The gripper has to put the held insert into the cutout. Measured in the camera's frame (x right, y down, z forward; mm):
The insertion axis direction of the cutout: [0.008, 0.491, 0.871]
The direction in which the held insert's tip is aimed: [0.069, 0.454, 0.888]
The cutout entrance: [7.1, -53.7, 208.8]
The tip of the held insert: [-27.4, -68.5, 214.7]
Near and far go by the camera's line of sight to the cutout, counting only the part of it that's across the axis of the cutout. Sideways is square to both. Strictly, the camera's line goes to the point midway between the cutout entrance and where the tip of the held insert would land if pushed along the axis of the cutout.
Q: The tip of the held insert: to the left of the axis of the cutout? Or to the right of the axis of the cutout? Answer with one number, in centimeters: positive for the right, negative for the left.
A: -3.33
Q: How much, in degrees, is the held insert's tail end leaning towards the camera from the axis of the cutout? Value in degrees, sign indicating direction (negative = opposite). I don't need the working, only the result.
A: 2
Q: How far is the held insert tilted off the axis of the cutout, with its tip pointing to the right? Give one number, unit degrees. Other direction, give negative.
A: 4
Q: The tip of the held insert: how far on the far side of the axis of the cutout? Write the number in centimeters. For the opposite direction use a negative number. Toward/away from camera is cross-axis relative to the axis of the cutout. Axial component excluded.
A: 1.82
